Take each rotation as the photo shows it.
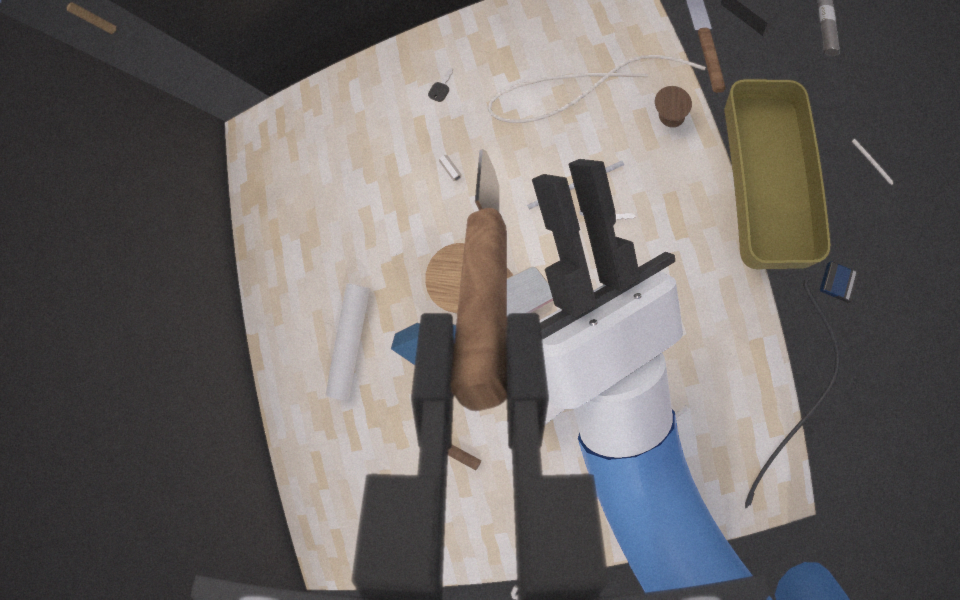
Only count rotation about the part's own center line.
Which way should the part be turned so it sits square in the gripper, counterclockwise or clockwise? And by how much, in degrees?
Clockwise, 22°
